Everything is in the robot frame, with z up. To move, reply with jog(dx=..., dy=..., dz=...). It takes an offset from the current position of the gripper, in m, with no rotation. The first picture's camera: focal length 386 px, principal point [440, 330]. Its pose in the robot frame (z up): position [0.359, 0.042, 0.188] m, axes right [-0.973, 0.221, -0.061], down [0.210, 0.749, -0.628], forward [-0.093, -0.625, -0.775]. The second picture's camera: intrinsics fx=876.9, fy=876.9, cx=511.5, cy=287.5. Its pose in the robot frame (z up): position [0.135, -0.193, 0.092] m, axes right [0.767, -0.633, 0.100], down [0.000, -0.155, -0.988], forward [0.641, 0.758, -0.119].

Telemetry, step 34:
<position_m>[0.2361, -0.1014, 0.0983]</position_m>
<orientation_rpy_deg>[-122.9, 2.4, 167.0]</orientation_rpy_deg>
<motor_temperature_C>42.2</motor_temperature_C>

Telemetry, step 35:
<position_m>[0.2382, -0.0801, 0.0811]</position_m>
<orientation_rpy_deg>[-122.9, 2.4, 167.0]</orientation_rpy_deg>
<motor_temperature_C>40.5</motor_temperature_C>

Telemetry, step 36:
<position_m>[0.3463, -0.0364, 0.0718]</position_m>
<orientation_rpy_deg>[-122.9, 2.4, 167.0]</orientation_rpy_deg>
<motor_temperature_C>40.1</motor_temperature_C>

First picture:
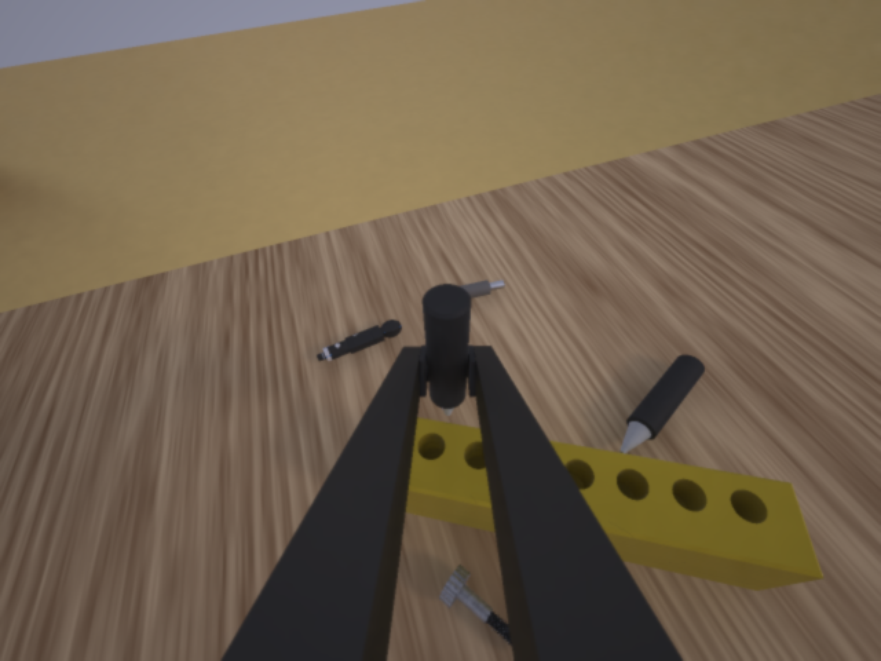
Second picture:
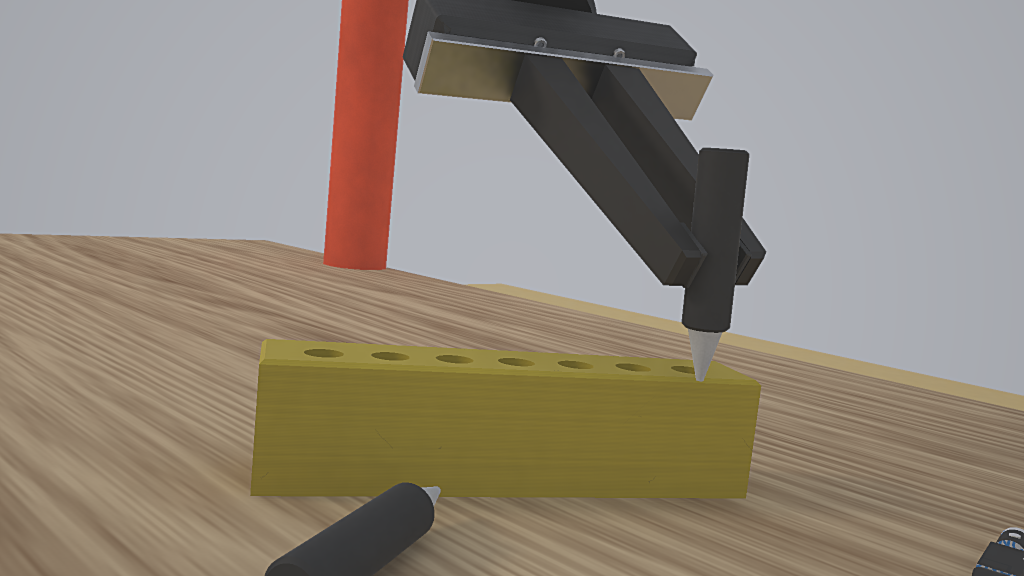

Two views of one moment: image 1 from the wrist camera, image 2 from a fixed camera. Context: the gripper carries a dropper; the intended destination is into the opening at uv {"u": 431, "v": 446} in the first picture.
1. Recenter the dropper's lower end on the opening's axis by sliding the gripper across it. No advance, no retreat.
jog(dx=0.0098, dy=0.0122, dz=0.0000)

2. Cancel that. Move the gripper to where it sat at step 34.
jog(dx=-0.1102, dy=-0.0650, dz=0.0265)
